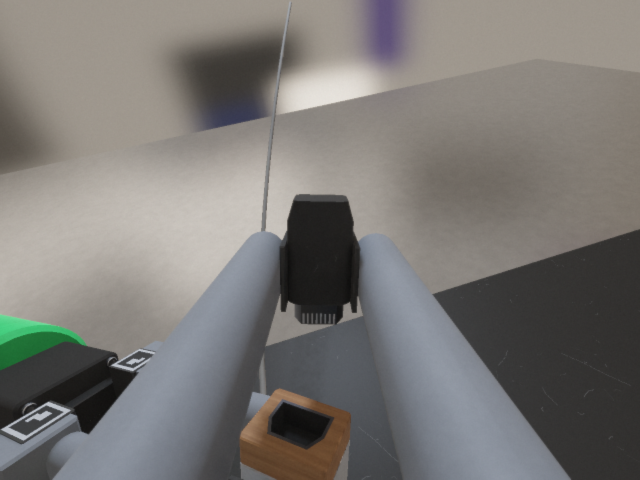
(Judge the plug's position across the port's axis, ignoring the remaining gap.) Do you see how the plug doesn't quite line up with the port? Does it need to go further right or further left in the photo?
It needs to go further left.
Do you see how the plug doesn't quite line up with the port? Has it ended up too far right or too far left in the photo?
It's ended up too far right.
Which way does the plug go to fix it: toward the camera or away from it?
Toward the camera, 18 mm.
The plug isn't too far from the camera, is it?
Yes, it is.
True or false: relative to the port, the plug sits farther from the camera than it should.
True
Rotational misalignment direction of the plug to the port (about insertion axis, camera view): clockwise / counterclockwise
counterclockwise
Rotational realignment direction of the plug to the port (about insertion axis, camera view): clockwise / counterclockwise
clockwise
